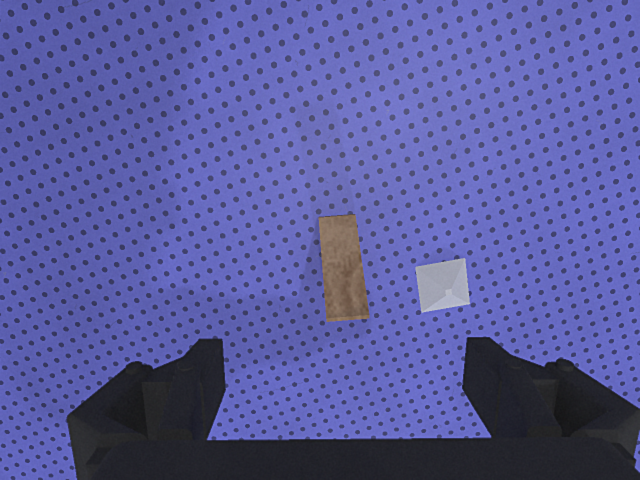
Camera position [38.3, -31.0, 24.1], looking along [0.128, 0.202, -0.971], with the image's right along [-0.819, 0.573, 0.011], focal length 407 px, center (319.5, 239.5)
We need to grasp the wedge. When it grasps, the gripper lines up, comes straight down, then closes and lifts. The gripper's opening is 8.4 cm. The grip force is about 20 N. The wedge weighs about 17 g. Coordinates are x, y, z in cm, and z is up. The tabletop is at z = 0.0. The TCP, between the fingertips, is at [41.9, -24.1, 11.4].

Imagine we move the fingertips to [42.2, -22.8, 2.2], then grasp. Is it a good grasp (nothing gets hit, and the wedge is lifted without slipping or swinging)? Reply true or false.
true

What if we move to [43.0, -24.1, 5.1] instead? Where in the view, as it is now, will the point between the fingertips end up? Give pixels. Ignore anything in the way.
[317, 309]

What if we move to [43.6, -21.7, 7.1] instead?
[338, 372]

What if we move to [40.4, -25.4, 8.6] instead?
[350, 285]

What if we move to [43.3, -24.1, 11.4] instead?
[312, 386]

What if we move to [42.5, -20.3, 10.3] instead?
[383, 428]

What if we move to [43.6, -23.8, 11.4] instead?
[309, 397]

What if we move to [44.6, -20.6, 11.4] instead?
[338, 471]

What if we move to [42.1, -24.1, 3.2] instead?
[331, 285]
